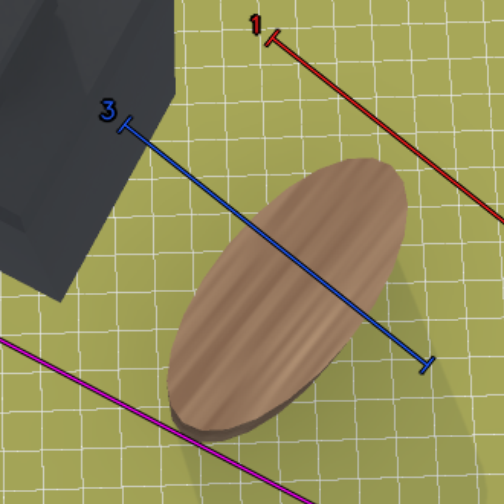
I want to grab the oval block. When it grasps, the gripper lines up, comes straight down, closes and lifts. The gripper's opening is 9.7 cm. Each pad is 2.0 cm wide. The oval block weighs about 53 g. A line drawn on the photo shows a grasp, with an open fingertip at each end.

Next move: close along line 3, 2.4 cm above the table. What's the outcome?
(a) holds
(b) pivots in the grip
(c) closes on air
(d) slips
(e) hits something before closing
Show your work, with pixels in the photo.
Open fingertips: (124, 124) and (427, 365)
Way in: clear.
The fingers overlap it by 1.5 cm from their tips.
Width at the pads: 3.5 cm
Once gripped, the pads press on it head-on.
Weight: about 53 g
Center of mass: (282, 305), 1.0 cm horizontally from the middle of where it's gripped
The pads can hold that.
Answer: a
